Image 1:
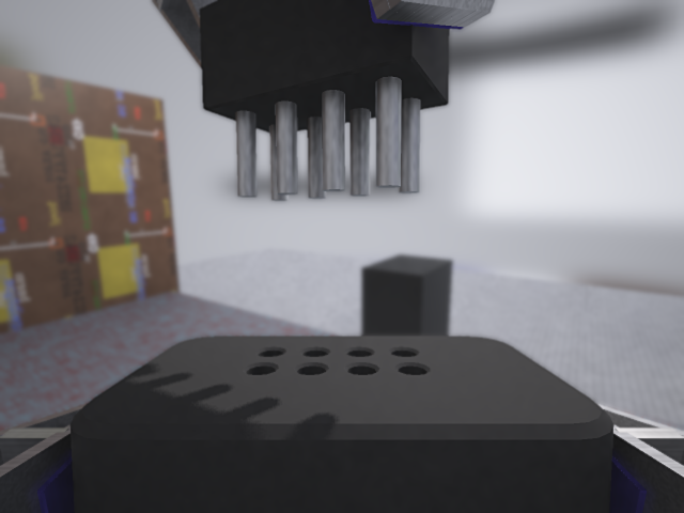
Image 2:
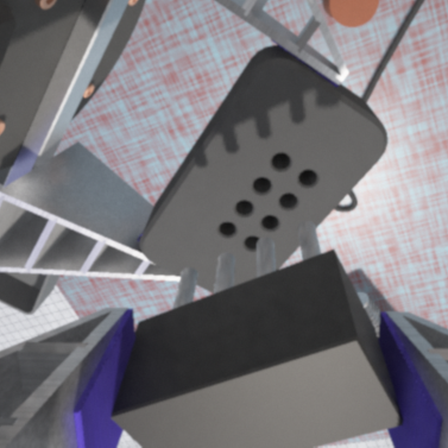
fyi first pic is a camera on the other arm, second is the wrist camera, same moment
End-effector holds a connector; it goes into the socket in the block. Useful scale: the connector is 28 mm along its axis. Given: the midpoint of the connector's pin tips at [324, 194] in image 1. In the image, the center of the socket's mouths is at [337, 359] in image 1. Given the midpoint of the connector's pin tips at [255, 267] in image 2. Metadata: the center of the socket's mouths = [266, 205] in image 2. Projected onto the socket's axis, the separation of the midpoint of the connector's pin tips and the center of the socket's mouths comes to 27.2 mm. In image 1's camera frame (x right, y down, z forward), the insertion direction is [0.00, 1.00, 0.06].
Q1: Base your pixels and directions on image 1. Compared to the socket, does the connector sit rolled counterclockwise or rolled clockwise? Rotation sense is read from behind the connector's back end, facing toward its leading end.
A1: clockwise
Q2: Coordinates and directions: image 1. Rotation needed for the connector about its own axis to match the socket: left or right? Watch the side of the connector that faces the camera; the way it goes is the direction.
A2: right
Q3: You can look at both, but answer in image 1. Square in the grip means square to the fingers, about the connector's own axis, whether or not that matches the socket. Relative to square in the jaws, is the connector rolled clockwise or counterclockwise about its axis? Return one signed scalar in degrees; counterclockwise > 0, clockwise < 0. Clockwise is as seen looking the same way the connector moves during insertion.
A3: 26.7
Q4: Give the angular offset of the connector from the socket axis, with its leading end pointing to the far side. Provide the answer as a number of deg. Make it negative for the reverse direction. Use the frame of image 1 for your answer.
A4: 0.1
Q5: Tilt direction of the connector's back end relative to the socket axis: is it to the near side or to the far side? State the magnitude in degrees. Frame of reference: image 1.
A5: 0.1 degrees to the near side
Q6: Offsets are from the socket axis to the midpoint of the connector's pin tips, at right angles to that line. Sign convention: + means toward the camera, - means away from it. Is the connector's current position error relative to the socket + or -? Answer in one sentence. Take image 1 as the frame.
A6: The error is +.
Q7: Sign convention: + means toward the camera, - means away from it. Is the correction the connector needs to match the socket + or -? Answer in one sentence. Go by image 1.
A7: The correction is -.
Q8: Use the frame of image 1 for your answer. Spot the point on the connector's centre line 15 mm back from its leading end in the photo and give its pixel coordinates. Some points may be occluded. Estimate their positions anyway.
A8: [323, 93]
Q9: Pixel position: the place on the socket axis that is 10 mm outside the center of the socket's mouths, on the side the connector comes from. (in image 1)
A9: [337, 301]
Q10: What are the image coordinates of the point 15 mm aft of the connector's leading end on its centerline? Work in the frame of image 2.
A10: [255, 333]
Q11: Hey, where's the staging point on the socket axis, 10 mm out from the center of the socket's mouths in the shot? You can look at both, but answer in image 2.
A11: [267, 228]
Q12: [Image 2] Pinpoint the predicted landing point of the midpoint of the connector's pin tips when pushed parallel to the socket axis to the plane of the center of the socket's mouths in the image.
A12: [256, 191]
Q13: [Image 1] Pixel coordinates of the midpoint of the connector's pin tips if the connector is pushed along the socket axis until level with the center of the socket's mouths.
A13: [325, 369]
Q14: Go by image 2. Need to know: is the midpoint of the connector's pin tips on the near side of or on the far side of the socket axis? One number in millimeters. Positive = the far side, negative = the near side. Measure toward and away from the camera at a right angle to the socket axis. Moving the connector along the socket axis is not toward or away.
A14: -4.0
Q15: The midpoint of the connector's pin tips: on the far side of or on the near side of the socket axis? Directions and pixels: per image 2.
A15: near side
